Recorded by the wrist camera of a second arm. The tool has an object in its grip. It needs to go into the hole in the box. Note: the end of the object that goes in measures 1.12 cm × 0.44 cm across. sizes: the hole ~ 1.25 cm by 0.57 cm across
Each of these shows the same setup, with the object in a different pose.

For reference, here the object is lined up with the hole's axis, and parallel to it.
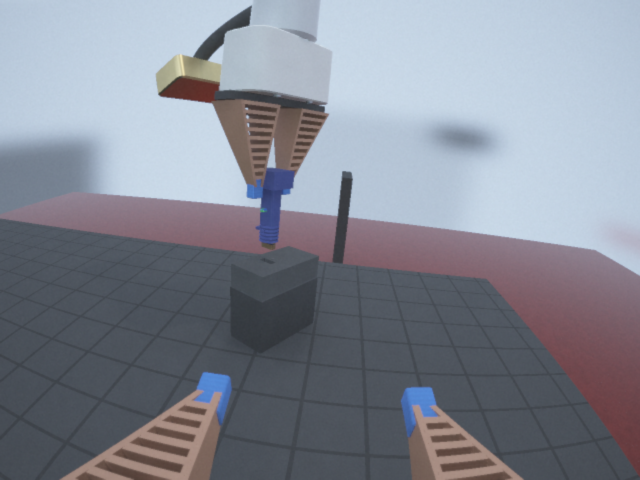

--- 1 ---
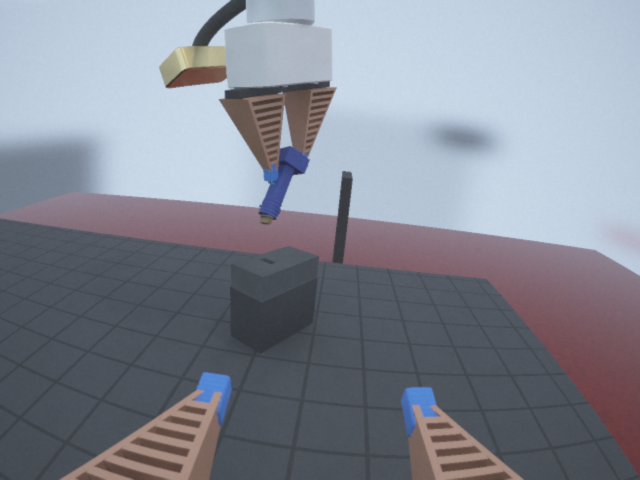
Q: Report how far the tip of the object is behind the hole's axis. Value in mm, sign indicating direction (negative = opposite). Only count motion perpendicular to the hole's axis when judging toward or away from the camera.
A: -0.2
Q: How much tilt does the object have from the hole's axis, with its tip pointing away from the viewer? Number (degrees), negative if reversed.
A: -27
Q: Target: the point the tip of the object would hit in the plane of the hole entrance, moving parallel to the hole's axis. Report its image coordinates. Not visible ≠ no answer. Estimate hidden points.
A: (262, 260)
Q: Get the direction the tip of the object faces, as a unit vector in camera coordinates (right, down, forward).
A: [-0.32, 0.93, -0.20]

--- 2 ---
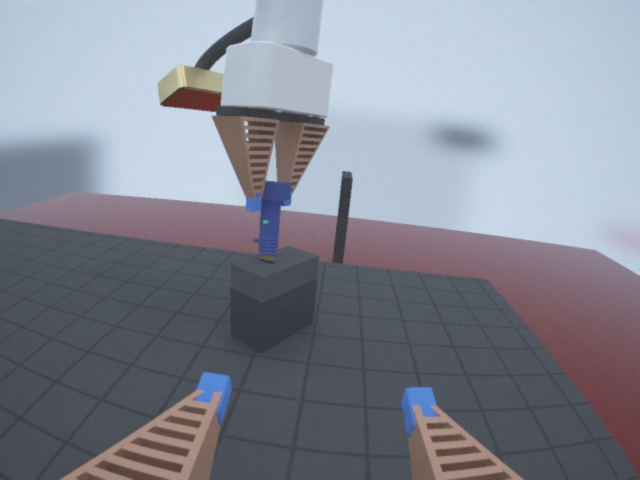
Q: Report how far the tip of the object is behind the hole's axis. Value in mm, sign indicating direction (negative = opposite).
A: 0.1
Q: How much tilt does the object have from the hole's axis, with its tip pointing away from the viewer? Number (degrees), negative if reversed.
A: -5
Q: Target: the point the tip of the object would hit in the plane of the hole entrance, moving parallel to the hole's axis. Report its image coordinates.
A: (267, 261)
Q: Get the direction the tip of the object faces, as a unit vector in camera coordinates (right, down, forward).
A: [-0.09, 0.97, 0.21]

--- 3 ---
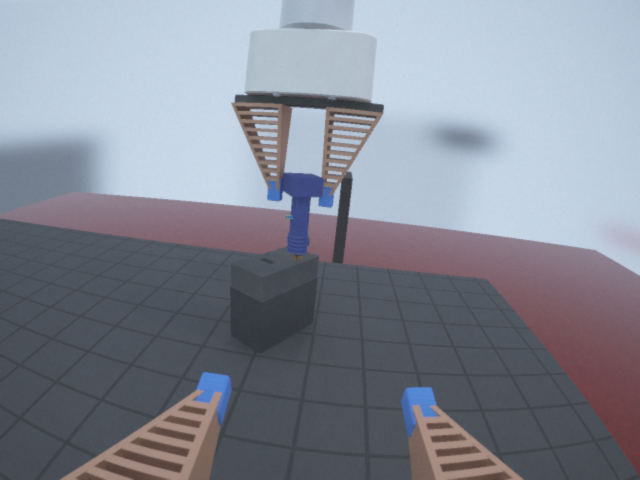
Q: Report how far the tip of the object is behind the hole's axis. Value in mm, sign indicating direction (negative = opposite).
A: -19.0
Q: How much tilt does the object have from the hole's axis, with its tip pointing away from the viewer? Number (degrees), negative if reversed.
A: 0
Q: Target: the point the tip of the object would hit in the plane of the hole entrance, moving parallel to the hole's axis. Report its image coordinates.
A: (295, 272)
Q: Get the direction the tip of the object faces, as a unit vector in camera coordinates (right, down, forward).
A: [-0.09, 0.95, 0.29]

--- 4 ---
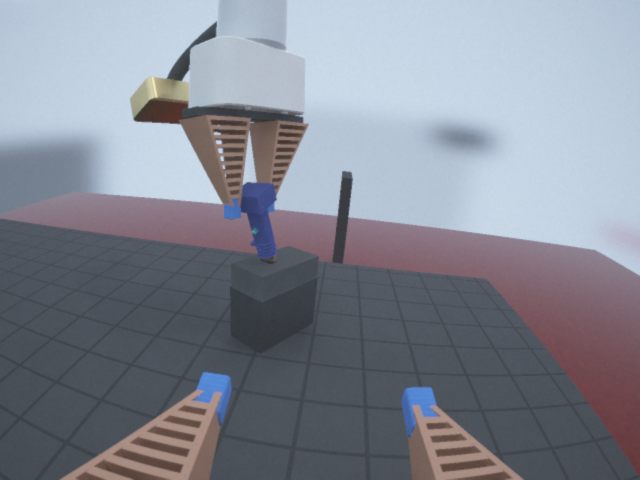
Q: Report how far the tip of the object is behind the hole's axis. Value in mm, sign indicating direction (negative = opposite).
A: -1.2
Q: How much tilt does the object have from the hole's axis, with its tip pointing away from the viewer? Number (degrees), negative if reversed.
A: 15
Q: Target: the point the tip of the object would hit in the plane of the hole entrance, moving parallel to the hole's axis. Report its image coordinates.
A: (269, 261)
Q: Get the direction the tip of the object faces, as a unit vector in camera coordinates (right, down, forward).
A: [0.14, 0.83, 0.54]

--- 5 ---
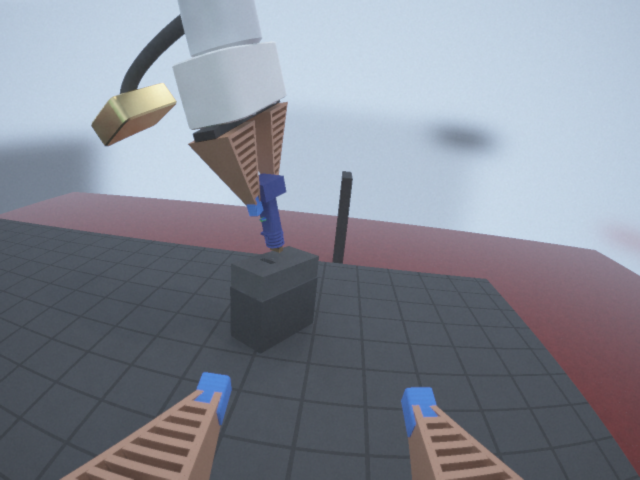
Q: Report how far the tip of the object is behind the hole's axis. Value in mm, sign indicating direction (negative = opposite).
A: 9.1
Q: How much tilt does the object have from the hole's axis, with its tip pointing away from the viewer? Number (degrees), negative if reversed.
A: 10
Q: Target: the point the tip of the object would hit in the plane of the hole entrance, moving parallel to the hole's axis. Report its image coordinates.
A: (276, 257)
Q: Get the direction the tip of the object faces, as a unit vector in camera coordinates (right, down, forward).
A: [0.13, 0.88, 0.46]

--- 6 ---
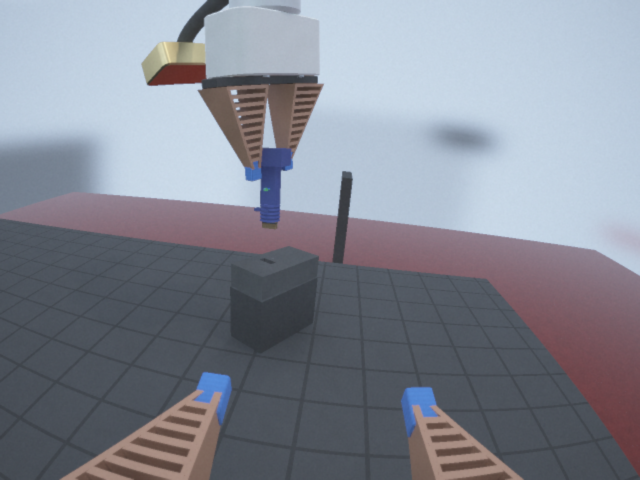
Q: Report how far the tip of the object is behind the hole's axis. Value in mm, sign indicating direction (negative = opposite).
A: -0.4
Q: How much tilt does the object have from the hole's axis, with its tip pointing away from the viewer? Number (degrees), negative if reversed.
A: -2
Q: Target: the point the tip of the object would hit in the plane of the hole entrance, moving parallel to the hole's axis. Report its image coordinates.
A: (268, 261)
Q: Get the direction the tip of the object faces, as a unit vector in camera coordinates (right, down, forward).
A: [-0.04, 0.96, 0.27]

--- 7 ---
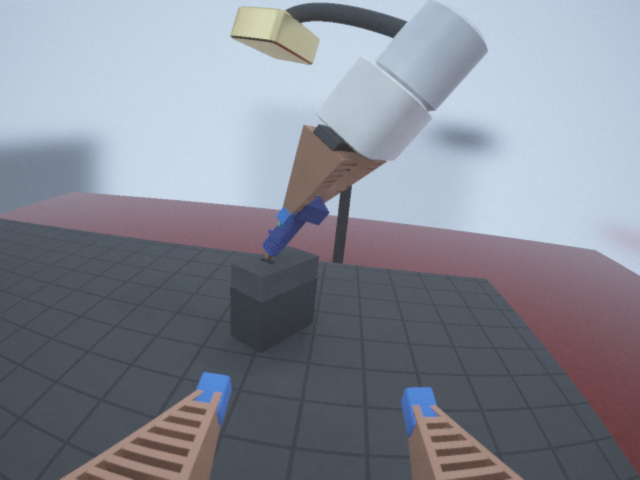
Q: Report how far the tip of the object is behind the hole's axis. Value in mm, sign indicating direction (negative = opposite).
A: -1.2
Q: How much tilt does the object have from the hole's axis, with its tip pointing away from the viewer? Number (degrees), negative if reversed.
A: 19
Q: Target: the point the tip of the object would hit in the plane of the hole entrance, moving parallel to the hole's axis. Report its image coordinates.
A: (266, 261)
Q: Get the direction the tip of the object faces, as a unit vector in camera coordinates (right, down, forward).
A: [-0.60, 0.67, 0.45]
